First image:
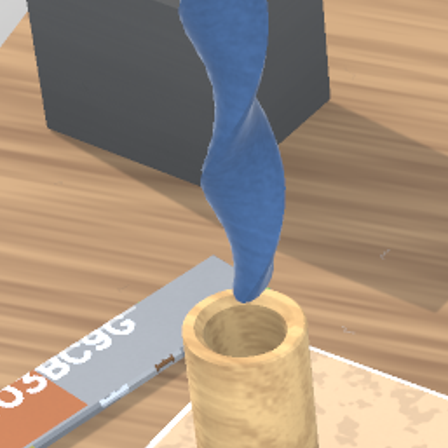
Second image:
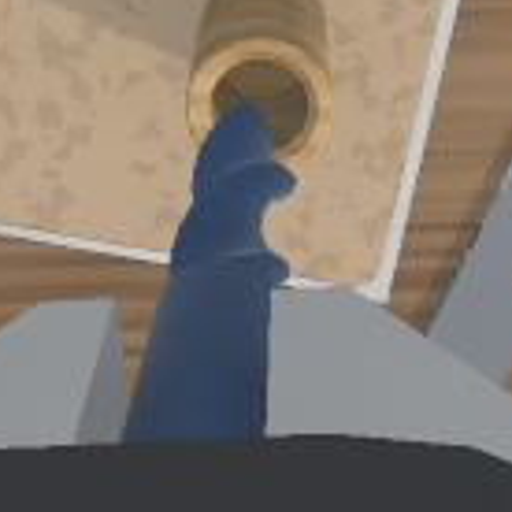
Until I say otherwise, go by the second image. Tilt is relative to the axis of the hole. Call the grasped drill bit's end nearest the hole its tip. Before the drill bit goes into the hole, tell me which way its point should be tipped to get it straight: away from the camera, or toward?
Toward

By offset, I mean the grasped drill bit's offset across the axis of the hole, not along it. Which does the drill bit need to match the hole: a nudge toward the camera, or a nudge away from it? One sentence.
It needs a nudge toward the camera.

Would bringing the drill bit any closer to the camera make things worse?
No

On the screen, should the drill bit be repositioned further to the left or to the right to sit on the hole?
It should be repositioned further to the right.

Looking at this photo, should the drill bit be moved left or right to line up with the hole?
It should be moved right.

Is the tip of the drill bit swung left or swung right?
It's swung right.
